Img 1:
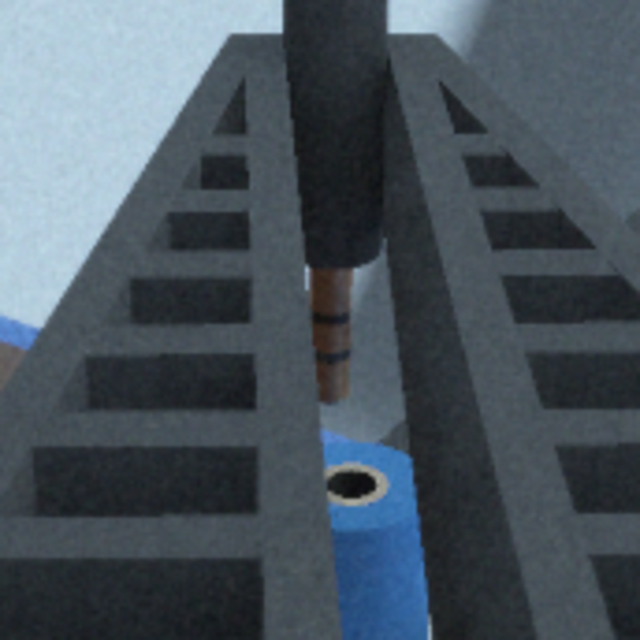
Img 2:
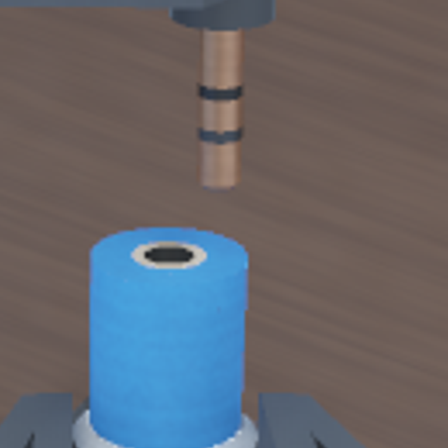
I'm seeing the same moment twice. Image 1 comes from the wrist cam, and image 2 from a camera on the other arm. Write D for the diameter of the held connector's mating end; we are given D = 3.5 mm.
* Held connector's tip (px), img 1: (328, 396)
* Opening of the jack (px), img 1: (351, 484)
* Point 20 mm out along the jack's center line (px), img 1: (351, 269)
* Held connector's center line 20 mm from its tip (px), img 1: (332, 178)
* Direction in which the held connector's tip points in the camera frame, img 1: [0.00, 0.92, 0.38]
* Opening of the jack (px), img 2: (169, 255)
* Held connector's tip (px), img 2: (218, 186)
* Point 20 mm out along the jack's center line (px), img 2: (174, 15)
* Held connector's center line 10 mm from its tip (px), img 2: (221, 66)
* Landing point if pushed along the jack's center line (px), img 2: (216, 259)
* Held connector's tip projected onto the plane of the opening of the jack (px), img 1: (329, 461)

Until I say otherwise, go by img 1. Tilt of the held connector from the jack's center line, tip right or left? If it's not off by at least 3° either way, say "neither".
neither

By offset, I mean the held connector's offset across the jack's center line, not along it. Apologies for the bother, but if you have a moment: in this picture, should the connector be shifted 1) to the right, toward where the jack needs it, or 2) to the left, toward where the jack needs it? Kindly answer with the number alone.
1

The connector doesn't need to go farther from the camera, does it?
No, it doesn't.

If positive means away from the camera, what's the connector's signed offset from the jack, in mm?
+3.4 mm
